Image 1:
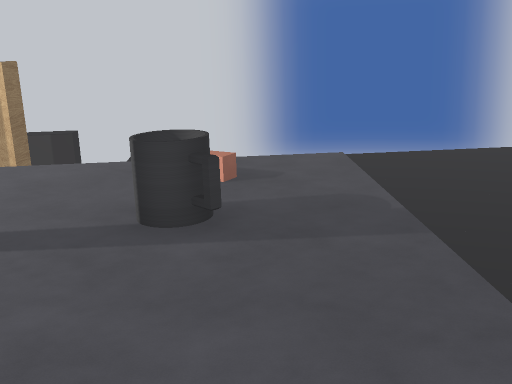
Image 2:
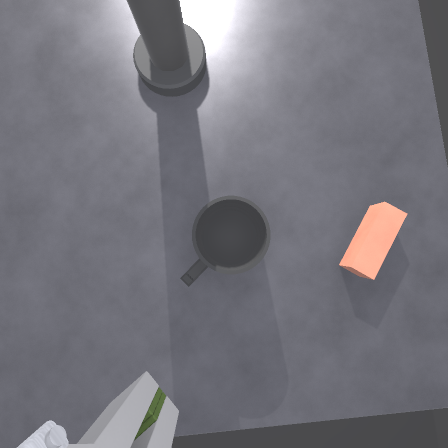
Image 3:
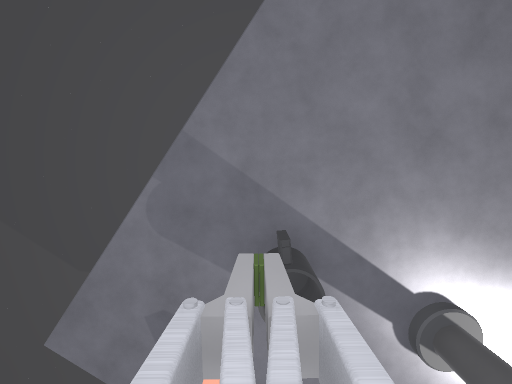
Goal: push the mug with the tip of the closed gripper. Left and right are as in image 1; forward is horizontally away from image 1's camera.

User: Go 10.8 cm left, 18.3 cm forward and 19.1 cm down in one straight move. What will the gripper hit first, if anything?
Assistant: Nothing
